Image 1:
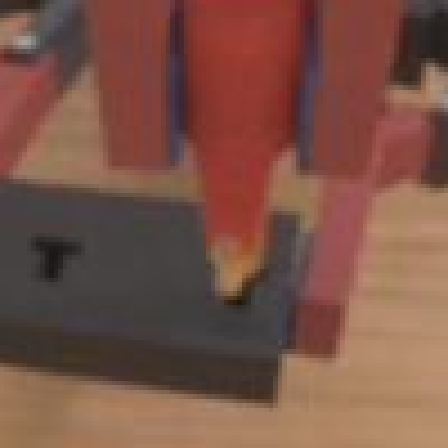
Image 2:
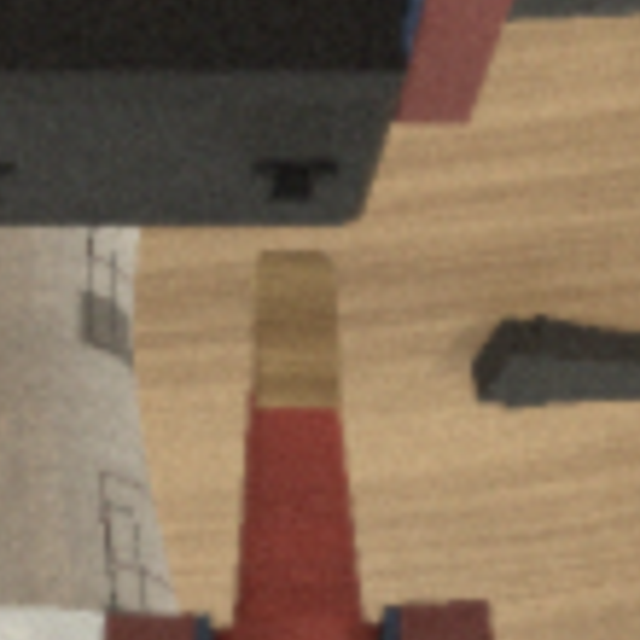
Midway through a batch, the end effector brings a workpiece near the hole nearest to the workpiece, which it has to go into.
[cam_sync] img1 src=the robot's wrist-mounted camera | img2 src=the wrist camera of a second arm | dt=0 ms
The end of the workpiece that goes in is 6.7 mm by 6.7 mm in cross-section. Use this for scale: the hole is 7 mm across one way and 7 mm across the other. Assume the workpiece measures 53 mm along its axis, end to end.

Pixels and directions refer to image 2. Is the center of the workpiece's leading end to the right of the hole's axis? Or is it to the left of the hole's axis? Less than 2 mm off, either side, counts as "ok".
ok
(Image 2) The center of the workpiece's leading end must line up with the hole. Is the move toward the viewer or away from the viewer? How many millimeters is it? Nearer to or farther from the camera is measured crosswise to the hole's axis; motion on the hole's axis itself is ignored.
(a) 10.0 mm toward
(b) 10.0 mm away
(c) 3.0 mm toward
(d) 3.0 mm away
c
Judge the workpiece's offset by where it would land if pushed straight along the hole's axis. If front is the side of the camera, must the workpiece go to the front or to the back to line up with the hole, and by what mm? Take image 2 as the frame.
To the front, 3.0 mm.
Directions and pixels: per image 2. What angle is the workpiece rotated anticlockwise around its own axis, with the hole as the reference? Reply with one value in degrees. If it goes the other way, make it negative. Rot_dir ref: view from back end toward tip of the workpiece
-5.0
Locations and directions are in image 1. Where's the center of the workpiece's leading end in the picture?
[232, 279]
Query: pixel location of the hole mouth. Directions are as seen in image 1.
[238, 284]
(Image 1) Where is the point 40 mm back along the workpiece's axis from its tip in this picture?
[240, 72]
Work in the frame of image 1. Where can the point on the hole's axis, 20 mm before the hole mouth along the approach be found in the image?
[242, 197]
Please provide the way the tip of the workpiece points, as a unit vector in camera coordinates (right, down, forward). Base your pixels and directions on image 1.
[0.05, 0.69, 0.73]
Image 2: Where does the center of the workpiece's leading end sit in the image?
[286, 261]
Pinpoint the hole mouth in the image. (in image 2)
[292, 182]
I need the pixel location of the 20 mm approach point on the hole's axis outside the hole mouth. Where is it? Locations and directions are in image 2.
[303, 409]
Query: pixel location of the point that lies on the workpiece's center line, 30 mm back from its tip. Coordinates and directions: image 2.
[296, 615]
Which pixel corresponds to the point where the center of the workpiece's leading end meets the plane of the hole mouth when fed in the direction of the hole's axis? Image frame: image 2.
[283, 199]
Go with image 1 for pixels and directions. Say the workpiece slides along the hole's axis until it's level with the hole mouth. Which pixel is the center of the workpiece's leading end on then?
[231, 302]
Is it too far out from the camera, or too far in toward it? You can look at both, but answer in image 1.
Too far in toward the camera, 3.1 mm.
